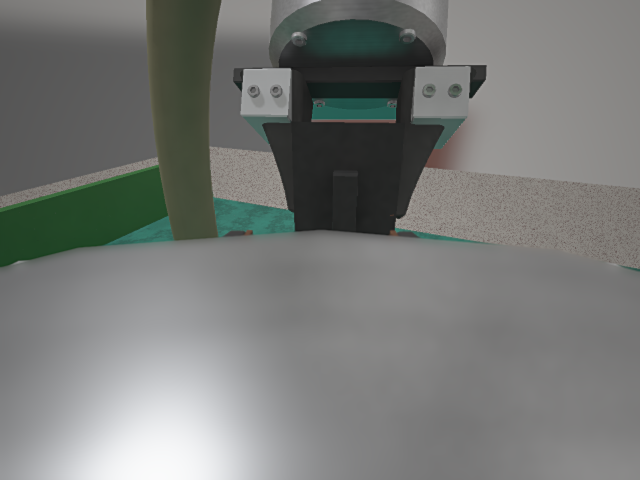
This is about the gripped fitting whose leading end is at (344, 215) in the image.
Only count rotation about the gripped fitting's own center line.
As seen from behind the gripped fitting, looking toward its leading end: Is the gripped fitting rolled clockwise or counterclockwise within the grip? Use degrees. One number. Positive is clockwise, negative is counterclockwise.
0
